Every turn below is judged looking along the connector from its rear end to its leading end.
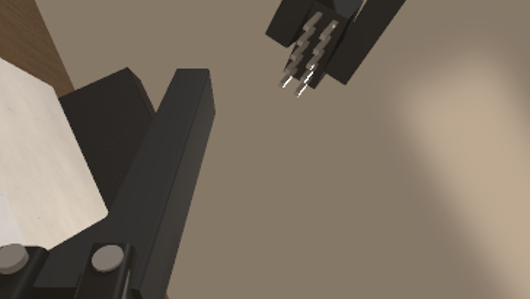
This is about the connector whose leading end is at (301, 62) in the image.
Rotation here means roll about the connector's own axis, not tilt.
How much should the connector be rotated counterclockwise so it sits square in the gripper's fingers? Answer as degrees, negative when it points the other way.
+5
